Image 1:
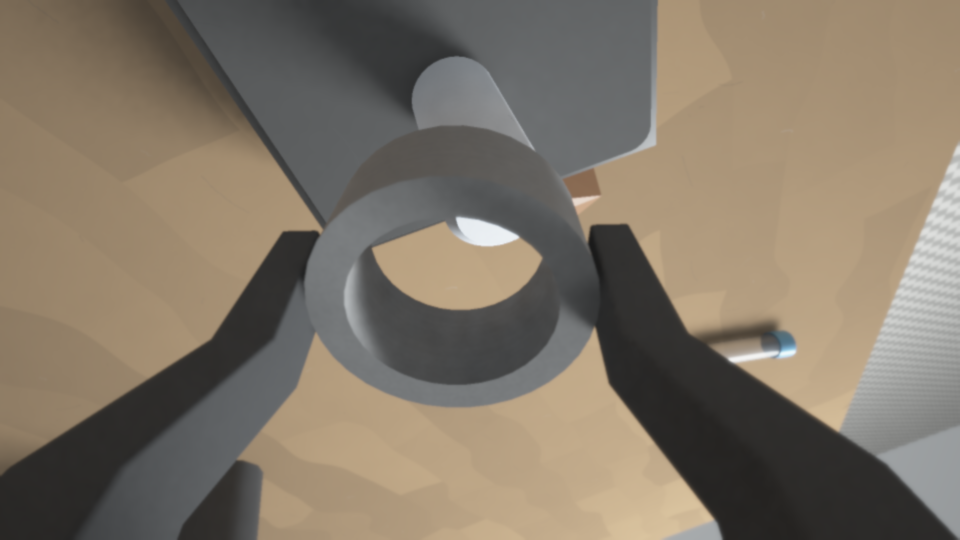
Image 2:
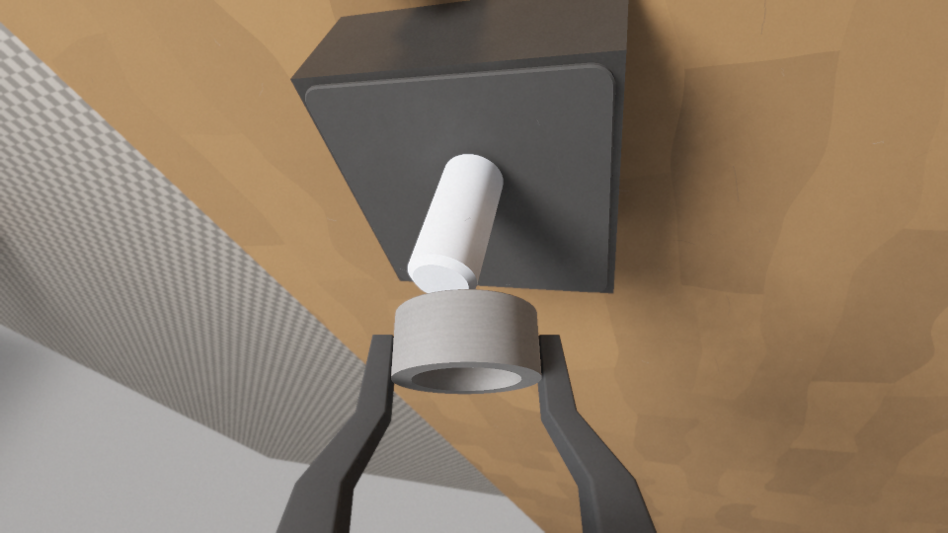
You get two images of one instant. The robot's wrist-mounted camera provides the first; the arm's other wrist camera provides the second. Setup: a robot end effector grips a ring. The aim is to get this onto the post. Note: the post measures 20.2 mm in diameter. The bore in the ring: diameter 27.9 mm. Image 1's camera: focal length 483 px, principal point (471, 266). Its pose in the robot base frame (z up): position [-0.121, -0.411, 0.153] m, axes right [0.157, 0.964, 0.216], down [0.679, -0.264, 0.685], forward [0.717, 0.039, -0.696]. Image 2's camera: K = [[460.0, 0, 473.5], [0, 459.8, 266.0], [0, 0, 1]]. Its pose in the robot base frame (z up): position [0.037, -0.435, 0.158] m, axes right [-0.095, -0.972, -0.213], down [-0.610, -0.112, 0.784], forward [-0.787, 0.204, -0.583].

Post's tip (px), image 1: (501, 209)
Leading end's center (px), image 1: (457, 242)
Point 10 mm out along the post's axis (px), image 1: (517, 246)
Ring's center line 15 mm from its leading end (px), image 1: (453, 301)
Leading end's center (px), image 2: (466, 316)
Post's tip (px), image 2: (440, 282)
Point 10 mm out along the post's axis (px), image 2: (430, 312)
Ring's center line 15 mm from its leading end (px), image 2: (466, 371)
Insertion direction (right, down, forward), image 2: [0.21, -0.78, 0.58]
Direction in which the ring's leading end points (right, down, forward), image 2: [-0.01, -0.90, 0.43]
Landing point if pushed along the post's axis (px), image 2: (472, 291)
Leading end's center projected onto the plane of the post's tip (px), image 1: (448, 211)

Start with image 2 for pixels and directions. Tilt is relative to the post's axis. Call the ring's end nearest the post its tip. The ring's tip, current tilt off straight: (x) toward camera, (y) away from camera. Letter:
x

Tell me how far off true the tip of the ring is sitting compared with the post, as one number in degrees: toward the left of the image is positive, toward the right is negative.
14°

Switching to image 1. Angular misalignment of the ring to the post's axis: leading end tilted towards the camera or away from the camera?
Away

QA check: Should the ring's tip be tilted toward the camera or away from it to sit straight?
The tip should be tilted 14° toward the camera.

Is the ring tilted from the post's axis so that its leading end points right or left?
Right

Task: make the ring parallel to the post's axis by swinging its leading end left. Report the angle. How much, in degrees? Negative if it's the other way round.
10
